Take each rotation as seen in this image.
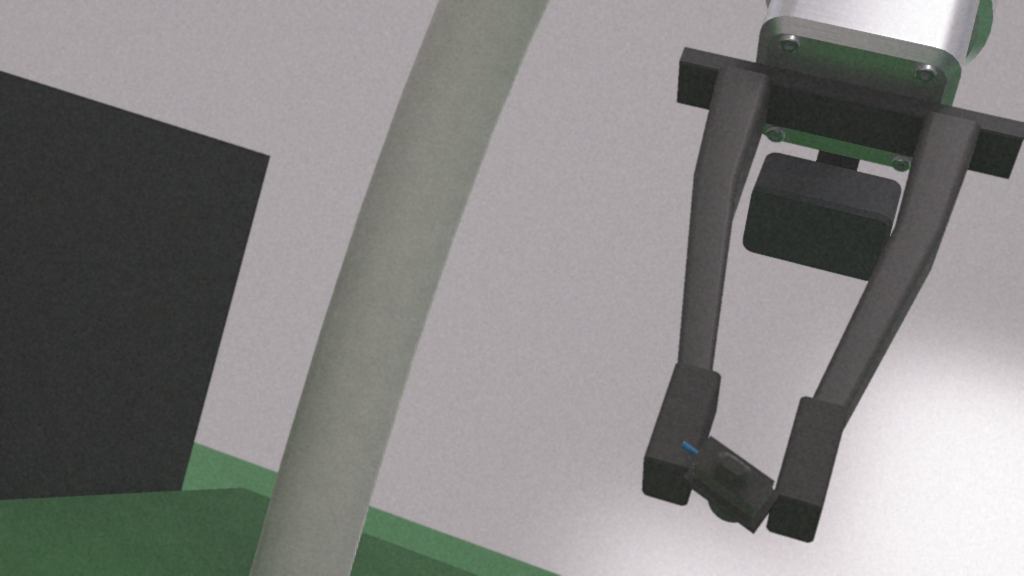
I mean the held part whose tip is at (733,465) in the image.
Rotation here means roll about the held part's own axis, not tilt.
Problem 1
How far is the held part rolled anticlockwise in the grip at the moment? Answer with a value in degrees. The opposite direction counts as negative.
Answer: -19.9
